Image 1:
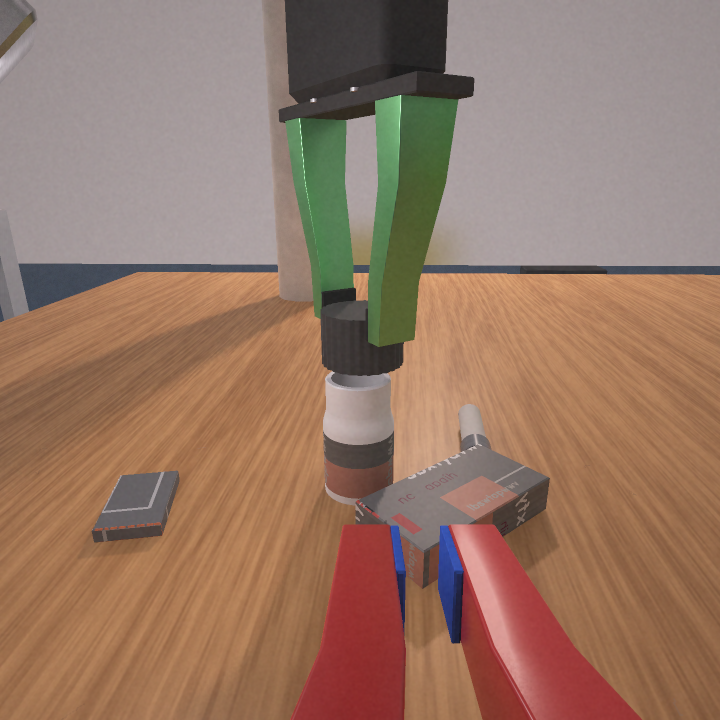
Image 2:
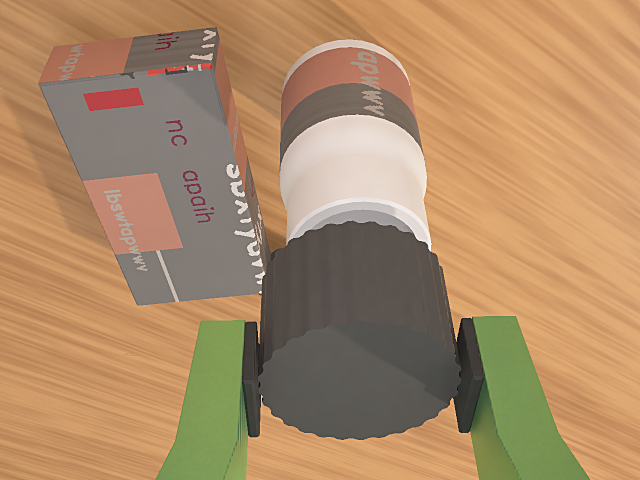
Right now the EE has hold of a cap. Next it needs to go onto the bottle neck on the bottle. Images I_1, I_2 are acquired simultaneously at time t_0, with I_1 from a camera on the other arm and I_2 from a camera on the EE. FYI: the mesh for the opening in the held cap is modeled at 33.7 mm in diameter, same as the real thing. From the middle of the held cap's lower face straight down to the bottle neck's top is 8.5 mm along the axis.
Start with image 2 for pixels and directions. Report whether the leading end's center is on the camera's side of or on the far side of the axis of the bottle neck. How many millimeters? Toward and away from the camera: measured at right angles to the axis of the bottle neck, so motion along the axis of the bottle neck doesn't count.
Far side, 1.5 mm

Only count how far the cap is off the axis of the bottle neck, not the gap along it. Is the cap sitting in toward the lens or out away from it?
out

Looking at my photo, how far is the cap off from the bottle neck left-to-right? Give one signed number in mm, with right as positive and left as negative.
-1.9 mm

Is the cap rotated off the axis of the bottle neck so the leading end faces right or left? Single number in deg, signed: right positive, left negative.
0.1
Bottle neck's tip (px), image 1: (358, 377)
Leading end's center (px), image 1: (362, 361)
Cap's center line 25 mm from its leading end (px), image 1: (362, 310)
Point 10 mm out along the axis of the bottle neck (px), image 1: (357, 357)
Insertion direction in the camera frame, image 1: [0.01, 0.94, 0.33]
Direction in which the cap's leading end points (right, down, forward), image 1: [0.01, 0.94, 0.33]
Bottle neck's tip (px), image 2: (359, 253)
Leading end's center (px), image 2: (352, 287)
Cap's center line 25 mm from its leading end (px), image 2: (359, 383)
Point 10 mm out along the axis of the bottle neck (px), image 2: (361, 287)
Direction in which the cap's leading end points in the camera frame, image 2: [-0.03, -0.71, 0.70]
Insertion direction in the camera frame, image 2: [-0.03, -0.71, 0.70]
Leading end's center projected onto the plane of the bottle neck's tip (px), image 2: (350, 259)
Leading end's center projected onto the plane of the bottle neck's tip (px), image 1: (362, 377)
